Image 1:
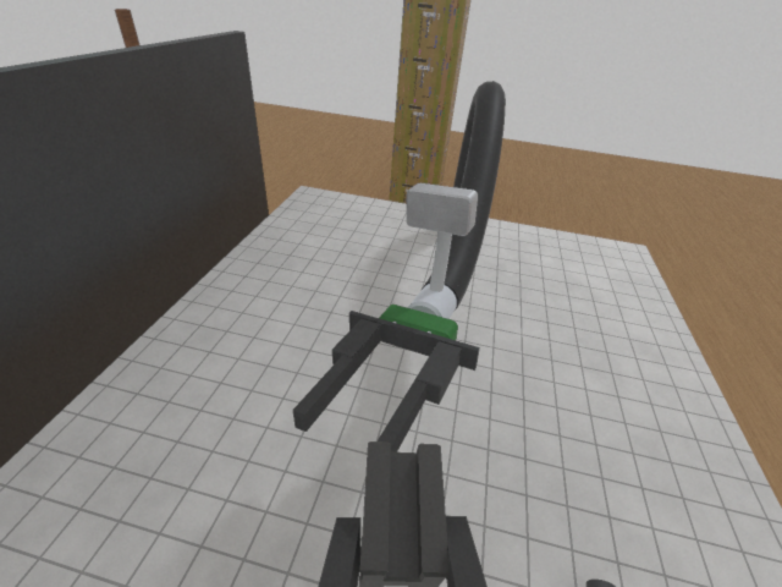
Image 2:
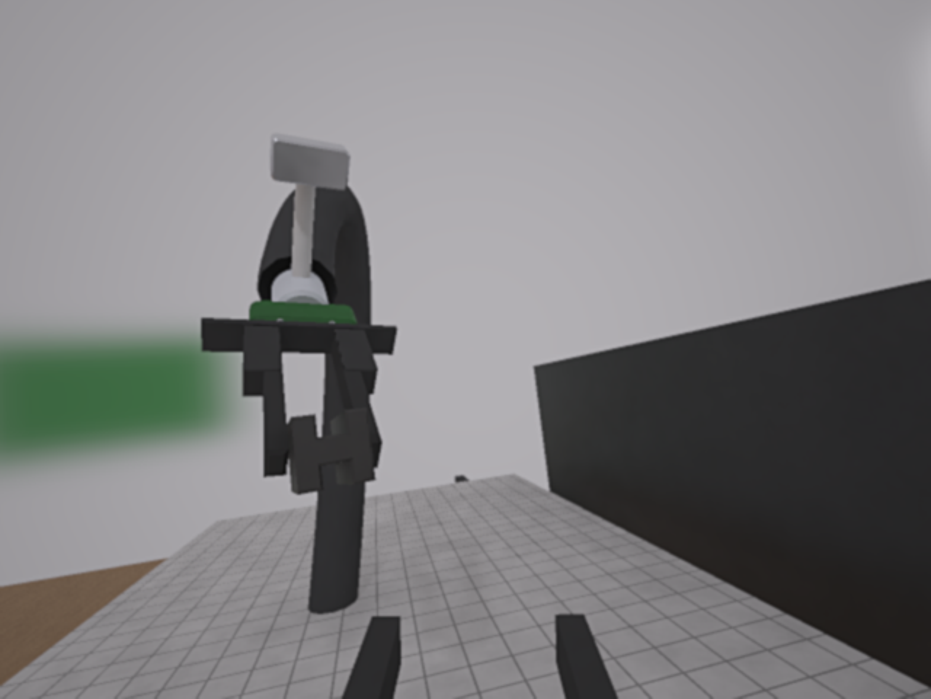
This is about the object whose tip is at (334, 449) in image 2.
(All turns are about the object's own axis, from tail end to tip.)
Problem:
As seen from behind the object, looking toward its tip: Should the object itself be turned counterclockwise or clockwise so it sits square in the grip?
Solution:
Counterclockwise
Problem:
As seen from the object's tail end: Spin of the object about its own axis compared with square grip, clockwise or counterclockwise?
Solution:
Clockwise
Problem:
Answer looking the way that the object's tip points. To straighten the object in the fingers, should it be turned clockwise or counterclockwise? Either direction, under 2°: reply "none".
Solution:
Counterclockwise
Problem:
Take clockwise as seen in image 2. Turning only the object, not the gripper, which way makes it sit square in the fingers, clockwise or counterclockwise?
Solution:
Clockwise
